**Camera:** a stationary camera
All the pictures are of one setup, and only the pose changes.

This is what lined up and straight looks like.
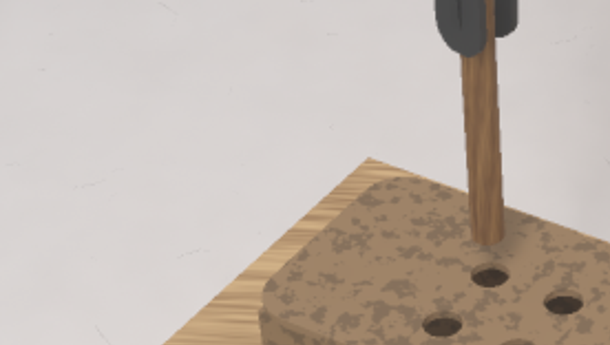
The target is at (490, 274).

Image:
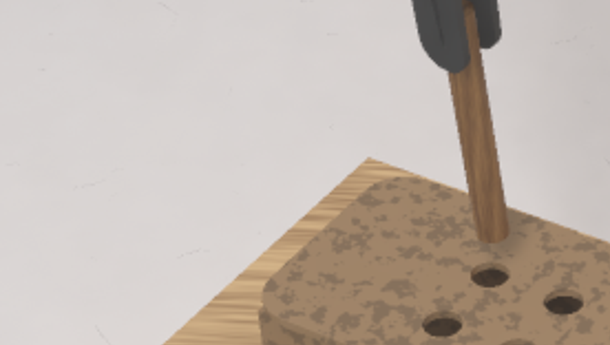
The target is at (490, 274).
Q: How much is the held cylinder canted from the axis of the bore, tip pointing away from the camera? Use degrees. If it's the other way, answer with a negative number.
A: 5.3

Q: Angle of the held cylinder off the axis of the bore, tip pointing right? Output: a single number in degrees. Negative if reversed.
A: 4.8
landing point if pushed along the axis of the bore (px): (495, 269)
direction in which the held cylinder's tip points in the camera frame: [0.07, 0.73, 0.68]
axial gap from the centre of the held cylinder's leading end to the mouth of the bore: 13 mm

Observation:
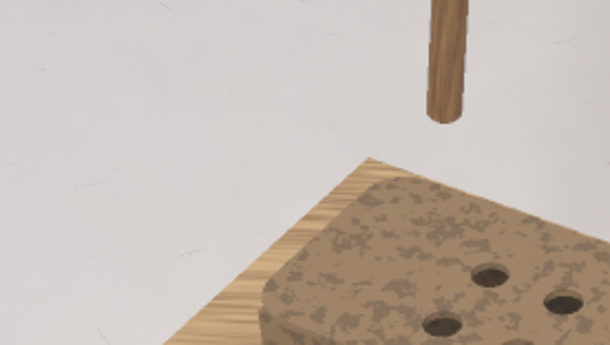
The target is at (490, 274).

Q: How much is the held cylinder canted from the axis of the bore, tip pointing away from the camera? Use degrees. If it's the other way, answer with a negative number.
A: -0.1

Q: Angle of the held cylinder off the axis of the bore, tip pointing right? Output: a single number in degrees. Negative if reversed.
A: -5.5
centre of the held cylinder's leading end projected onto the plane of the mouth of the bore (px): (455, 288)
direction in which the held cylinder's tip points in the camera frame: [-0.10, 0.80, 0.59]
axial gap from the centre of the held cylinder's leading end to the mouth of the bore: 59 mm

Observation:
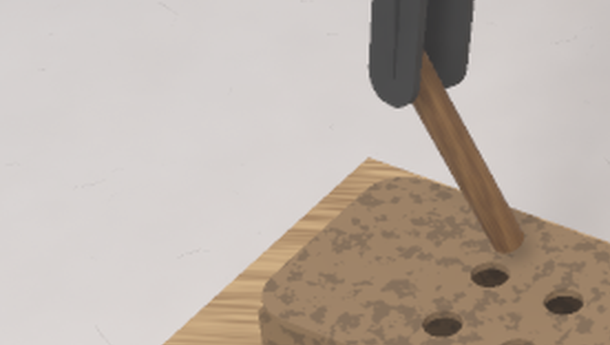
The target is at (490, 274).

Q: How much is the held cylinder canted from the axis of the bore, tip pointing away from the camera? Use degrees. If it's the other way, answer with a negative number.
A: 10.1

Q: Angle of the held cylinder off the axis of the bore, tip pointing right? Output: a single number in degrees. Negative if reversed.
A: 18.0
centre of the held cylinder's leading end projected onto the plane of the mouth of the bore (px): (510, 268)
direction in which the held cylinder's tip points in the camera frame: [0.28, 0.63, 0.72]
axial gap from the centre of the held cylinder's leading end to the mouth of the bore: 9 mm

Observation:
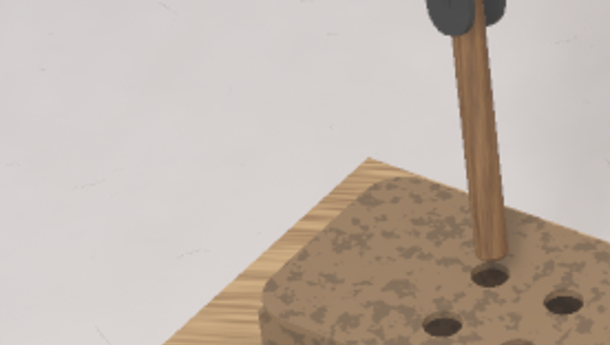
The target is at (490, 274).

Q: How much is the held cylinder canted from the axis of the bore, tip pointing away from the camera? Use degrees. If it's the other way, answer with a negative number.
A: -20.0

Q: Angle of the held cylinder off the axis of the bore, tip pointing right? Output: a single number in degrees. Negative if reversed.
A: 2.9
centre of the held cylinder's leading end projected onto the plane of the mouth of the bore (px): (493, 281)
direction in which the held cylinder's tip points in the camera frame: [0.08, 0.95, 0.30]
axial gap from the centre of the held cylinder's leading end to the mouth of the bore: 8 mm

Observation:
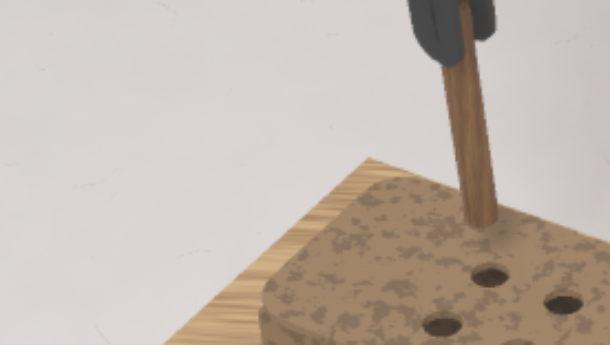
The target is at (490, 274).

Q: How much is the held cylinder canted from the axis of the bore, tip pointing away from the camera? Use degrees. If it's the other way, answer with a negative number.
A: 9.2

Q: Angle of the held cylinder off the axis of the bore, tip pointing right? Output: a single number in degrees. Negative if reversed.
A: 3.5
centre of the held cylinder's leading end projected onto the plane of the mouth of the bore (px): (485, 271)
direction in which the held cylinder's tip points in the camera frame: [0.04, 0.69, 0.73]
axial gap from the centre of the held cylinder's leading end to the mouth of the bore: 19 mm

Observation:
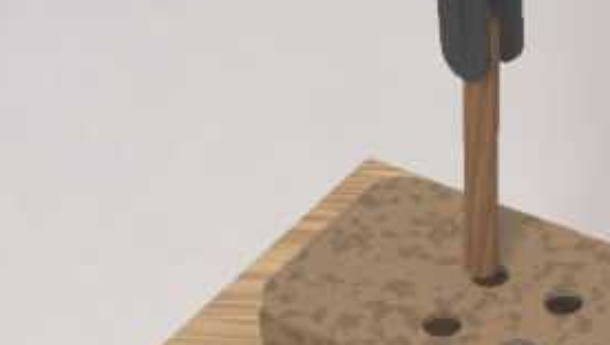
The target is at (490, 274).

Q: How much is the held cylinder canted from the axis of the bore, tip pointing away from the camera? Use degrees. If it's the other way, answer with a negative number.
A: -4.5

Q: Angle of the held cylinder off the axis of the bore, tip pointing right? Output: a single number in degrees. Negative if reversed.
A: -2.5
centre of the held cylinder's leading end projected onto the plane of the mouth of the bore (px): (482, 280)
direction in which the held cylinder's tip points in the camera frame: [-0.04, 0.84, 0.54]
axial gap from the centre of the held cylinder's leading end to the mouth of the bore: 3 mm

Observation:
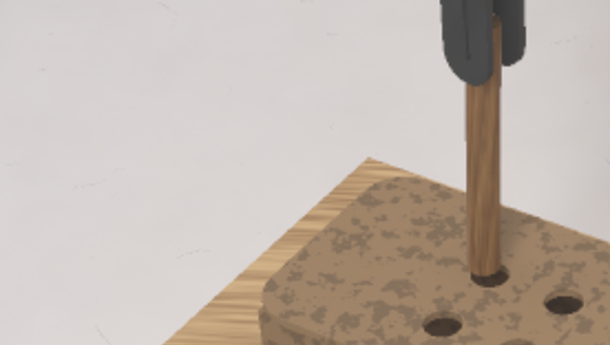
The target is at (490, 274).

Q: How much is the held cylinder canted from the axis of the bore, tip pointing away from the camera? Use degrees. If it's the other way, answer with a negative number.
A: -2.5

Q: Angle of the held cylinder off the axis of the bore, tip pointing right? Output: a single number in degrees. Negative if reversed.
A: -2.4
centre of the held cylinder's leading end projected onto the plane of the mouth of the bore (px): (484, 273)
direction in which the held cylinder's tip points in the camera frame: [-0.04, 0.82, 0.57]
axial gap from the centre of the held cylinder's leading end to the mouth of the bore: 2 mm
